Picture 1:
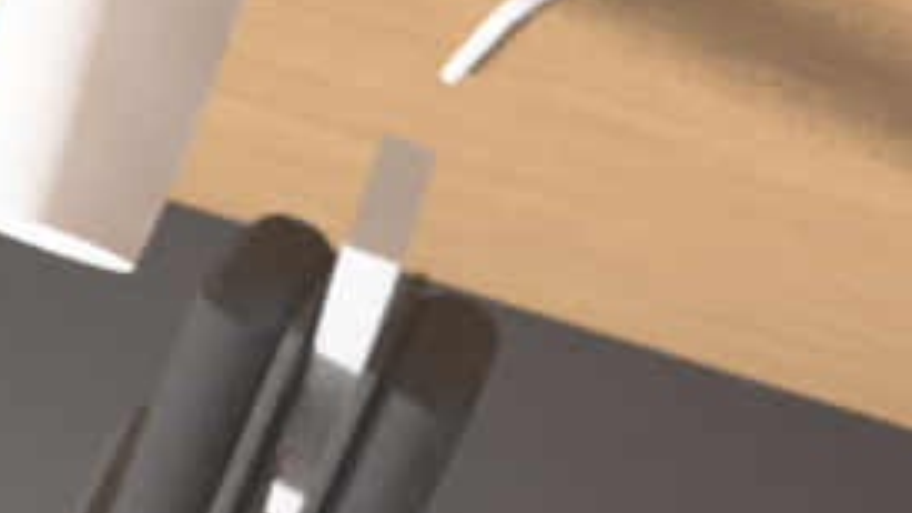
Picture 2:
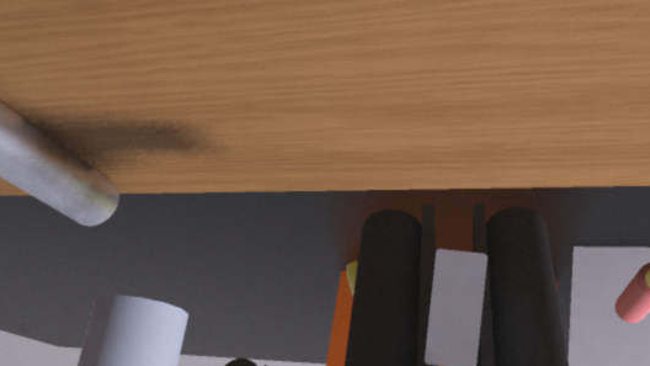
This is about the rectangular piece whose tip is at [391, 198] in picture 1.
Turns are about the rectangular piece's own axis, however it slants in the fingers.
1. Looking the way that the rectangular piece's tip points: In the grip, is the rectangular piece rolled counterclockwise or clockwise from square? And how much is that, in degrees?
7° clockwise

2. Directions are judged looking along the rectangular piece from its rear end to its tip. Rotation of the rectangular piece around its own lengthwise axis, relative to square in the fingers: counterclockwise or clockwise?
Clockwise

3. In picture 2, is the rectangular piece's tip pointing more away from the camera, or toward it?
Away

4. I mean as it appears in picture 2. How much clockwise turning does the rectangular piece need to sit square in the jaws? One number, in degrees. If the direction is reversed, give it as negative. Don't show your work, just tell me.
-7

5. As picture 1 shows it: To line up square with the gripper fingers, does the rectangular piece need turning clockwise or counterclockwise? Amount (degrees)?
7° clockwise
